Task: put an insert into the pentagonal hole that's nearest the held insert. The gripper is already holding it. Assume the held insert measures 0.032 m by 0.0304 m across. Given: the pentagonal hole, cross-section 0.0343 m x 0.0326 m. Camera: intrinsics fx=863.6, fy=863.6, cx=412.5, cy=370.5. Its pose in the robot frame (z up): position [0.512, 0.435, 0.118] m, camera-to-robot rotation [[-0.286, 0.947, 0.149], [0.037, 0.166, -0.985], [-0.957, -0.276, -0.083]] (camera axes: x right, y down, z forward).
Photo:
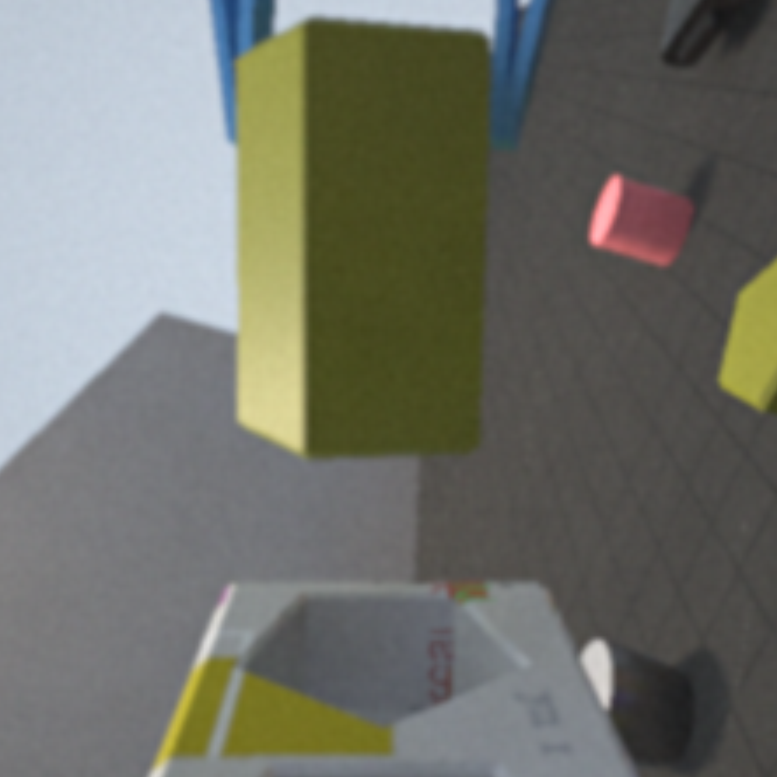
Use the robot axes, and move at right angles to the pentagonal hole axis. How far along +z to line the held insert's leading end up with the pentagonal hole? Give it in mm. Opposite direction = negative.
-1.7

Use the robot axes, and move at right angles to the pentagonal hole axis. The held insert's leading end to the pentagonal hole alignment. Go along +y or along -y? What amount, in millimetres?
2.0 mm +y

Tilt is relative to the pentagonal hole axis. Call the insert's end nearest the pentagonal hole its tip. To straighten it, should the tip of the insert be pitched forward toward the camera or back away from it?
The tip should be pitched back away from the camera.

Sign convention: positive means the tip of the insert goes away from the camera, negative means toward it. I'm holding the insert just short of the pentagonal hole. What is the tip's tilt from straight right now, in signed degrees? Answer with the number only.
-2

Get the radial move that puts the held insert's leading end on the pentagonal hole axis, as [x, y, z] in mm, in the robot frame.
[-0.5, 2.0, -1.7]

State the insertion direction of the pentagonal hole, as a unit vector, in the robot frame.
[0.96, 0.00, -0.27]

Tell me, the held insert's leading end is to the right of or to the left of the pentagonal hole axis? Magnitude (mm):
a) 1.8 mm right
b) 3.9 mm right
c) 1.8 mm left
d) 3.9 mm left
c

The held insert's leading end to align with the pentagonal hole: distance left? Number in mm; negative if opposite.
-1.8

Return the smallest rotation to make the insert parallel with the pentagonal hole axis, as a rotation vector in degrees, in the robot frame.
[-1, 0, -2]

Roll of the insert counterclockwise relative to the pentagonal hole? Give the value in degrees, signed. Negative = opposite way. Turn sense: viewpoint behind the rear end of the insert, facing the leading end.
-26

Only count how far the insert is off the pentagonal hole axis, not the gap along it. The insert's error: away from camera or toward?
Away from the camera.

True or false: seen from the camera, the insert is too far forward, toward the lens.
False

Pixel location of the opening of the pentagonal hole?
(382, 641)

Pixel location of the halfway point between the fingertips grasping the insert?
(369, 146)

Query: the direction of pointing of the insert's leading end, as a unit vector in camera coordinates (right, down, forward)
[-0.02, 0.99, 0.13]

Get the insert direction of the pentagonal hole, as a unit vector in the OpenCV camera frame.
[-0.02, 0.99, 0.17]

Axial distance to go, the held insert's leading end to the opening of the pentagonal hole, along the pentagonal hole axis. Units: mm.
26.5 mm

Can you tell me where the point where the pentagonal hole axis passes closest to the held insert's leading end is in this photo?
(385, 438)

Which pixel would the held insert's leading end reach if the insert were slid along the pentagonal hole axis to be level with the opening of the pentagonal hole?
(368, 634)
